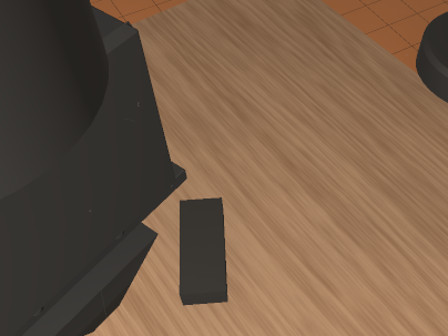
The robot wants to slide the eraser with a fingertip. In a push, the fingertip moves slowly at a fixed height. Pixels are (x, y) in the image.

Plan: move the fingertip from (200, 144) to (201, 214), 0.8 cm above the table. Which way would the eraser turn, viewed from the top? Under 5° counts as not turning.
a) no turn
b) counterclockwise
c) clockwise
a
